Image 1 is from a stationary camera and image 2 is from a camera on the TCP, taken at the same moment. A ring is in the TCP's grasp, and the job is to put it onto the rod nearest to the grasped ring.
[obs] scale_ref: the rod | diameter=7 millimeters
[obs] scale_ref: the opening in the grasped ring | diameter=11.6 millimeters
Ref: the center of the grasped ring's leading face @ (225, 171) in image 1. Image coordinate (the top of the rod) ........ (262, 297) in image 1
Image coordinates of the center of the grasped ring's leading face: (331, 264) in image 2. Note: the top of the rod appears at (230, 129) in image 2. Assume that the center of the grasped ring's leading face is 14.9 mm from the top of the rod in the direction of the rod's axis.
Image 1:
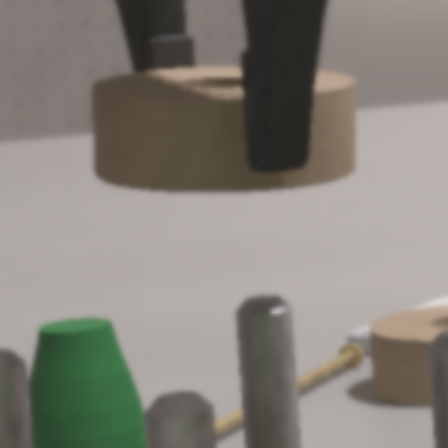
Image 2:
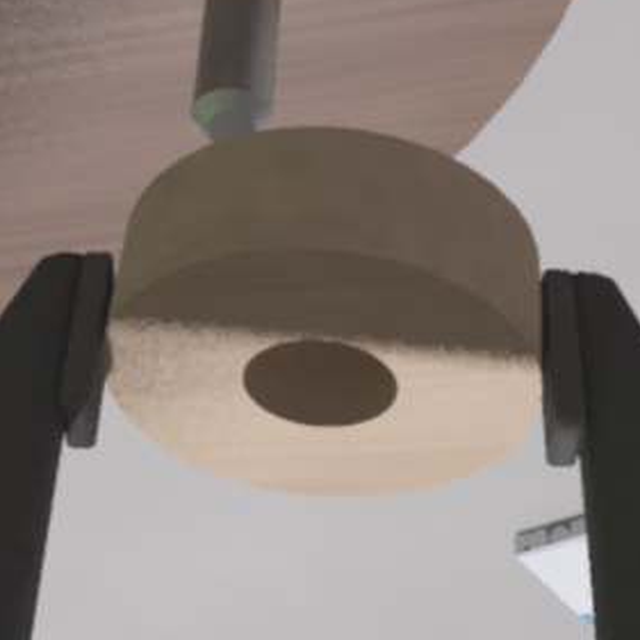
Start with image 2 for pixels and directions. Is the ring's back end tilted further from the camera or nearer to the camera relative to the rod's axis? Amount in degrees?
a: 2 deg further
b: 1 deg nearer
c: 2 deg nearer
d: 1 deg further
a
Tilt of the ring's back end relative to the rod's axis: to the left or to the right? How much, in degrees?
Left, 3 deg
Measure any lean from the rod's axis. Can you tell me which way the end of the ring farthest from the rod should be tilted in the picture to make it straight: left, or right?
Right
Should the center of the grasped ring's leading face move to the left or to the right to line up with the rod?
Left
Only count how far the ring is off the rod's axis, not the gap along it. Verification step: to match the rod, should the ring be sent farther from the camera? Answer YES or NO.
YES
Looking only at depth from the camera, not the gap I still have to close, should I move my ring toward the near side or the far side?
Toward the far side.
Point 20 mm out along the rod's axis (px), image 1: (251, 136)
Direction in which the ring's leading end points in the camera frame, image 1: [0.00, 0.99, 0.12]
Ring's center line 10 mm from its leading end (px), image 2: (321, 369)
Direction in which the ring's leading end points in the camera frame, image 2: [0.08, -0.74, 0.66]
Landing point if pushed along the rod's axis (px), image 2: (335, 129)
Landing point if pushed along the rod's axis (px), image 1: (234, 288)
